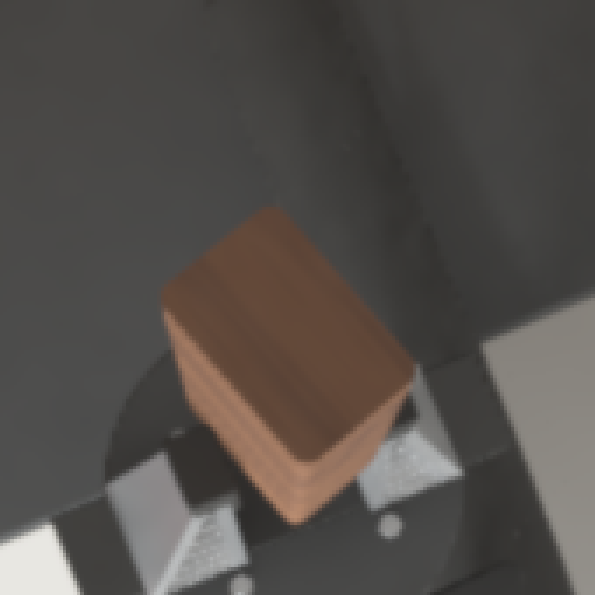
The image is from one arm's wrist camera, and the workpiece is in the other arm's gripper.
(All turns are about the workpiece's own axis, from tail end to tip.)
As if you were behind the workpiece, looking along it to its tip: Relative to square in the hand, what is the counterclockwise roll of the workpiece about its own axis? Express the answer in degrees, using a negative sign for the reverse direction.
-18.3
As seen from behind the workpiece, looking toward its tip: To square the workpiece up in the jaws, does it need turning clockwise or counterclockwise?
Counterclockwise
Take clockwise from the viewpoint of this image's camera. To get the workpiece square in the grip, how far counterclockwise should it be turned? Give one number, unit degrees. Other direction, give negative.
-18.3
